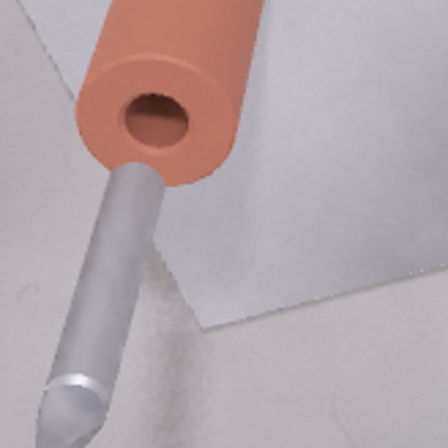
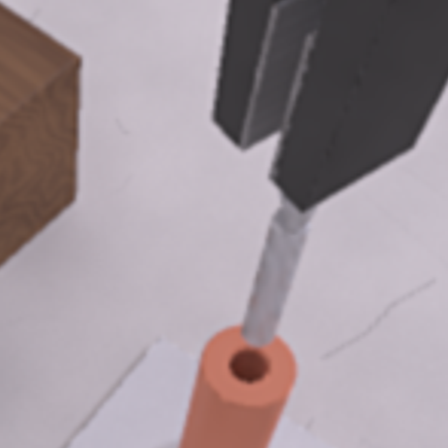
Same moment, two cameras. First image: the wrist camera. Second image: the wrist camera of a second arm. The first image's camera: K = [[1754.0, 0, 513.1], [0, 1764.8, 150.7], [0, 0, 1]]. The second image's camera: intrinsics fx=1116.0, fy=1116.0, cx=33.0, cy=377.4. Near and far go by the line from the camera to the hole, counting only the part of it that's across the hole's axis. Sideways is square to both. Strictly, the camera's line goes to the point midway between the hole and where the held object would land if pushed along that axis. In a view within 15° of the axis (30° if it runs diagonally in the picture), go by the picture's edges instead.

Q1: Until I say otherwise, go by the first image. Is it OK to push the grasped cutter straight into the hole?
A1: Yes. It's lined up and straight, so push it straight in.
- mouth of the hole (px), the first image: [155, 124]
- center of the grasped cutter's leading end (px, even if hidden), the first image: [137, 182]
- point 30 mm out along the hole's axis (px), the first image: [100, 324]
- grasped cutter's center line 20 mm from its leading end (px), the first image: [98, 323]
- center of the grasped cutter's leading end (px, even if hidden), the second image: [257, 333]
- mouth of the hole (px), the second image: [248, 364]
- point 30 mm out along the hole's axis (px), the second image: [282, 259]
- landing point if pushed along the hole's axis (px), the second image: [247, 363]
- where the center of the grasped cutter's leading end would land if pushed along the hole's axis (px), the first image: [153, 124]
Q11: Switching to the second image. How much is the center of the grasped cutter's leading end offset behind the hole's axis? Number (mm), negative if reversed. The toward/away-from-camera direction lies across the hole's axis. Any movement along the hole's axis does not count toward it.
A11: 0
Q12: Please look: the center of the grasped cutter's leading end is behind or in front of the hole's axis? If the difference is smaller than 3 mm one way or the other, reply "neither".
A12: neither
